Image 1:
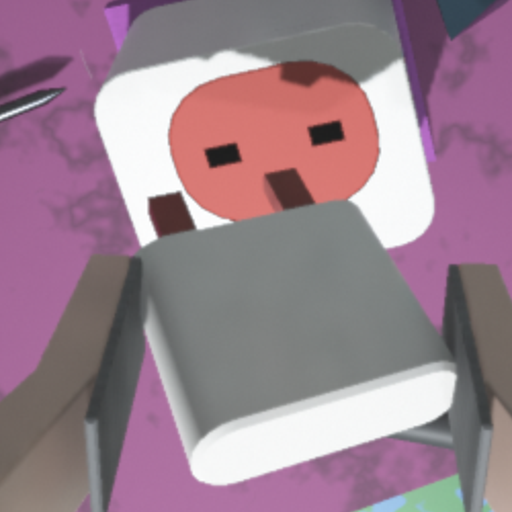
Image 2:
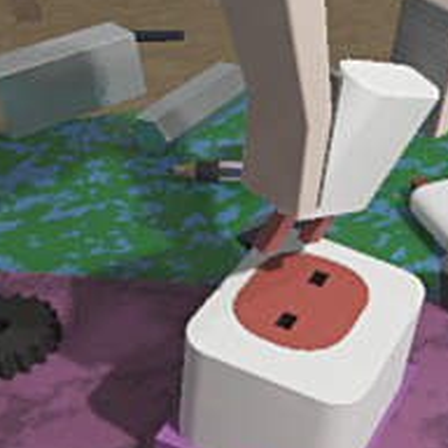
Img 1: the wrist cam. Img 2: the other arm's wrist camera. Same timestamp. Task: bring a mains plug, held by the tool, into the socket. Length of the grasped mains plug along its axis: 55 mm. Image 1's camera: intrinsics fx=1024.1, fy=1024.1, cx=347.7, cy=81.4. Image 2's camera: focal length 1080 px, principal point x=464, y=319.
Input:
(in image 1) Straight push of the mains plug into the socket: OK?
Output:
Not yet. Swing the mains plug's back end 23.2 deg left and 9.4 deg toward the camera, pivoting on its leading end. Roll it 15.4 deg counterclockwise, as seen from its back end. Shift the mains plug 9.0 mm right and 1.6 mm away from the camera. Then push it straight in.
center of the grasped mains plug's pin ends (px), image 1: x=222, y=188
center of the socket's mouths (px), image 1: x=274, y=144
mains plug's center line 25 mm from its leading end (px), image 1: x=267, y=282
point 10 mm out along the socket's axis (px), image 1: x=272, y=167
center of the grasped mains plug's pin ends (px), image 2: x=285, y=245
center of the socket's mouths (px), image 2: x=302, y=299
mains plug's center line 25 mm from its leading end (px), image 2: x=333, y=171
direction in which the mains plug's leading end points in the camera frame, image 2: [-0.56, 0.74, 0.37]
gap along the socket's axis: 23.2 mm
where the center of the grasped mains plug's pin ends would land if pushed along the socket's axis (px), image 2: x=276, y=308
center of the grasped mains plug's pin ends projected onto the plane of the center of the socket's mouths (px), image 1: x=231, y=132
